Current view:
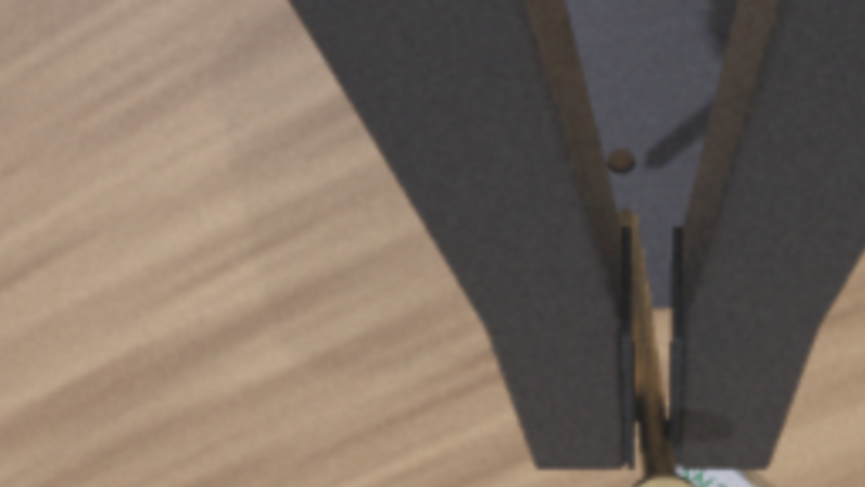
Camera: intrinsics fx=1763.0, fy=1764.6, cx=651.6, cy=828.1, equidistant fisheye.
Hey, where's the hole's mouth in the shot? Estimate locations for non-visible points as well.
(621, 161)
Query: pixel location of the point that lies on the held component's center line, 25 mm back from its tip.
(634, 286)
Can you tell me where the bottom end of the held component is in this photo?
(624, 209)
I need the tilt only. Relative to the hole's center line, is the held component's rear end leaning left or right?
Right
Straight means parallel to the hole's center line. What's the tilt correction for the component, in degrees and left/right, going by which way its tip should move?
2° right
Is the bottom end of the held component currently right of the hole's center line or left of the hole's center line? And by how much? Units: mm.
0.3 mm right
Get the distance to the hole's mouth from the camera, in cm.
21.3 cm
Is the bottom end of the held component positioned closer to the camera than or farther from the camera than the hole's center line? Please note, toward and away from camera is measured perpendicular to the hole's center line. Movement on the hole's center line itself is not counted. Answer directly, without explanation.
Farther
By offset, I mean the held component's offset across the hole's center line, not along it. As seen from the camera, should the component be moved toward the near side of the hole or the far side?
near
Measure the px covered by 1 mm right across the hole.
8.5
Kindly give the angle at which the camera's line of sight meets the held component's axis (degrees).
19
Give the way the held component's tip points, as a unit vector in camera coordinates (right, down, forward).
[-0.06, -0.62, 0.78]
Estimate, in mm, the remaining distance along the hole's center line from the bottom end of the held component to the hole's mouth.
8.5 mm
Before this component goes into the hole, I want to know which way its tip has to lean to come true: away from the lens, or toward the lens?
Toward the lens
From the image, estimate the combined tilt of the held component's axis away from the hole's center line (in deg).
5
